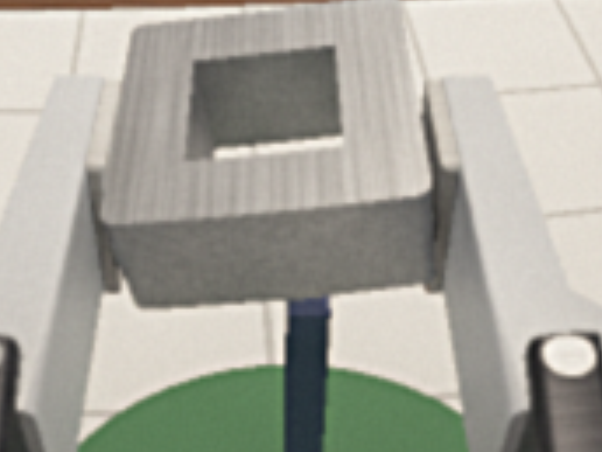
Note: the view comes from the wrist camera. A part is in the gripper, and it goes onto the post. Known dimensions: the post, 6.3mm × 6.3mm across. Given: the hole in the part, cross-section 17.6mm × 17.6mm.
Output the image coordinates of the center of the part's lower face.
[282, 192]
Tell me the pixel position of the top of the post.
[308, 290]
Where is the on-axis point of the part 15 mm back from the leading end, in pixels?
[264, 104]
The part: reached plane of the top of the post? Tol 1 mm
No
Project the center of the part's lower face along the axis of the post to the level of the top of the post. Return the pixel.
[281, 289]
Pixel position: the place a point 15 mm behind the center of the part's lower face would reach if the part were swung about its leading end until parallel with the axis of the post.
[282, 98]
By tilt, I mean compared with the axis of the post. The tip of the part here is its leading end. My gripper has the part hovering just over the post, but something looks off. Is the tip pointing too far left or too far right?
Too far right.
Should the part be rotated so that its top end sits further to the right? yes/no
yes
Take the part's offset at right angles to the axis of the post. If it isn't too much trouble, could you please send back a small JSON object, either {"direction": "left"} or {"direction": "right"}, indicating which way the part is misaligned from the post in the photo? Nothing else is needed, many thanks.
{"direction": "left"}
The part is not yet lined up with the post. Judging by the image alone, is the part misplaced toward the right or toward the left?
Toward the left
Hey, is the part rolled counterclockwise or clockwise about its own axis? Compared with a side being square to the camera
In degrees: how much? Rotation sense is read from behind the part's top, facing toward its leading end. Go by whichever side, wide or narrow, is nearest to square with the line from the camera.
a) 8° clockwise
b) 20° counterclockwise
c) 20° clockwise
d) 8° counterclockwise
a
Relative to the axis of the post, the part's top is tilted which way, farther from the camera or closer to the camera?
Closer
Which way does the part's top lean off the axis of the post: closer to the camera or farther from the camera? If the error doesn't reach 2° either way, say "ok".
Closer
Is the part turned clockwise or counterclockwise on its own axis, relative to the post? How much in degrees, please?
Counterclockwise, 1°
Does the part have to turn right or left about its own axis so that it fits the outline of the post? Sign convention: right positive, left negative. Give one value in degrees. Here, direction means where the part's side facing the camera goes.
-1
